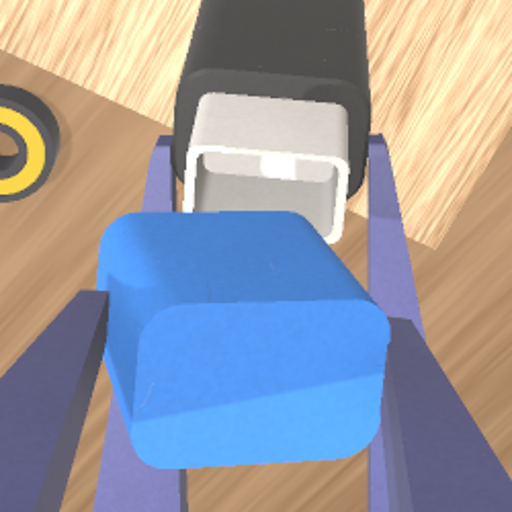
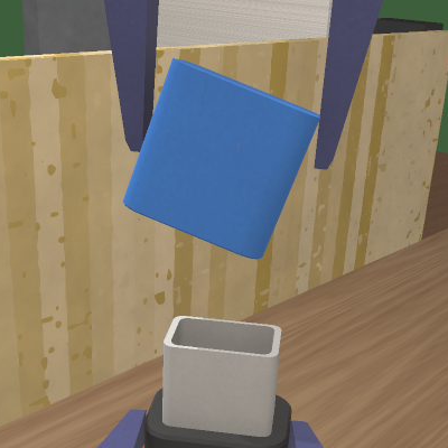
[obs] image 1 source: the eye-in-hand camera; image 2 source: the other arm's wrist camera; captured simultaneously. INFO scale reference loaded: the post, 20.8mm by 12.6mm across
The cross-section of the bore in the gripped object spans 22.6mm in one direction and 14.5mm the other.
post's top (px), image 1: (265, 195)
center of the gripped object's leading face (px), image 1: (206, 281)
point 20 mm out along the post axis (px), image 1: (257, 276)
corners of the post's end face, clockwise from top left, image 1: (187, 143), (350, 158), (340, 245), (181, 231)
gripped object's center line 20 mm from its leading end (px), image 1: (251, 361)
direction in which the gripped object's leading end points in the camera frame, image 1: [-0.27, -0.22, 0.94]
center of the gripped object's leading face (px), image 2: (196, 225)
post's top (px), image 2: (223, 335)
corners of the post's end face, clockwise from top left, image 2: (175, 314), (282, 326), (277, 358), (161, 345)
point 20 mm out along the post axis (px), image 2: (229, 233)
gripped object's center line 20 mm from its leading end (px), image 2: (239, 115)
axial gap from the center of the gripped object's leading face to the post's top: 21.2 mm
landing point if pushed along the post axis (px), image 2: (193, 333)
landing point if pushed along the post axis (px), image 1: (220, 195)

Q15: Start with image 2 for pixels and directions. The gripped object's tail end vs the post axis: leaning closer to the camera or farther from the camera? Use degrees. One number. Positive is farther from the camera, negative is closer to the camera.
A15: +6

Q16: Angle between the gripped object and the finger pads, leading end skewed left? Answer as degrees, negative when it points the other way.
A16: +17

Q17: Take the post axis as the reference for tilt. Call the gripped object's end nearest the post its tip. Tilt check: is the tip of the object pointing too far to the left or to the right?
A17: left

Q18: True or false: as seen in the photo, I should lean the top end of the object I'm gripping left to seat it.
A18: True

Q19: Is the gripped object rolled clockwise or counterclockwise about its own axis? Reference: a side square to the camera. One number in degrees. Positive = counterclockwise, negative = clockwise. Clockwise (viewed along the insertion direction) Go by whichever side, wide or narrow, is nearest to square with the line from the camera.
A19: -5

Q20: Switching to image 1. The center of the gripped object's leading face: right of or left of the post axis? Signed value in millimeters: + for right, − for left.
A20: -5.7

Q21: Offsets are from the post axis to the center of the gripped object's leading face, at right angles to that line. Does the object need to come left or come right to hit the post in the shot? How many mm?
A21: Right, 5.7 mm

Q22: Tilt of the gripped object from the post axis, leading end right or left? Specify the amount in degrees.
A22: left, 17°

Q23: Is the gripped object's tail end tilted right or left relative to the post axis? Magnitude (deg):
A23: right, 17°
